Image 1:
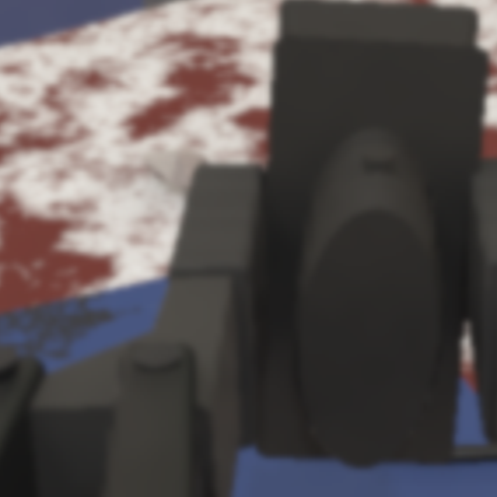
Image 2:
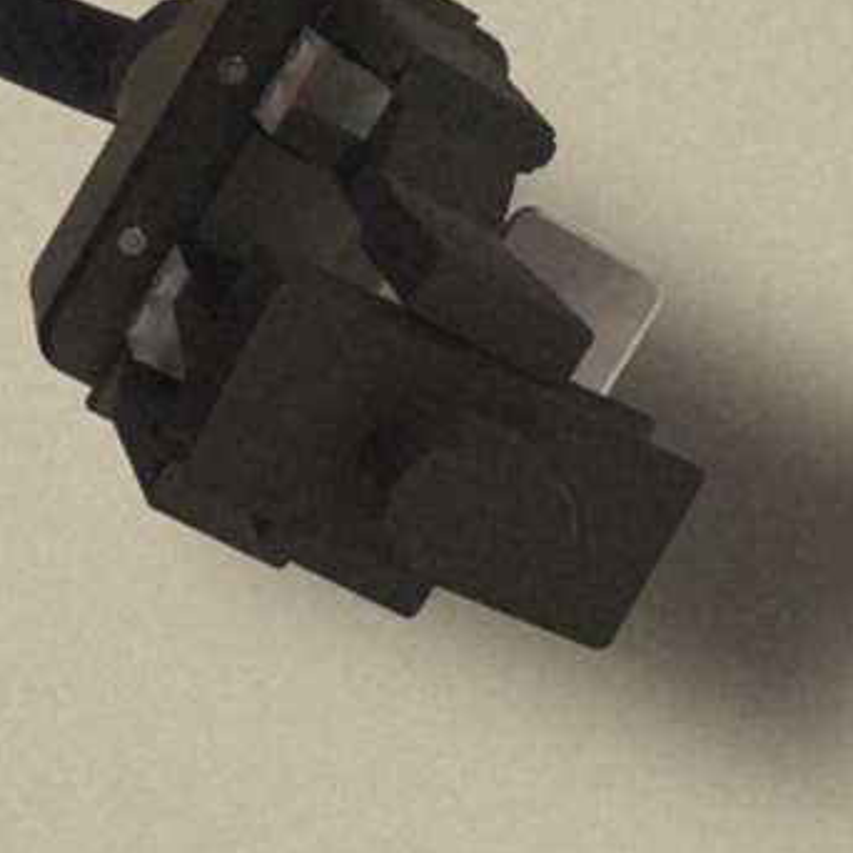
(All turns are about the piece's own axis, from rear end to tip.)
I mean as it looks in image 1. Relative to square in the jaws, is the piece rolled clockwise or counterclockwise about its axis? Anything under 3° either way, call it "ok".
Clockwise

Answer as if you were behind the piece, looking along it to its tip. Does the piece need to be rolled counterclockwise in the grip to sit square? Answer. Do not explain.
Yes
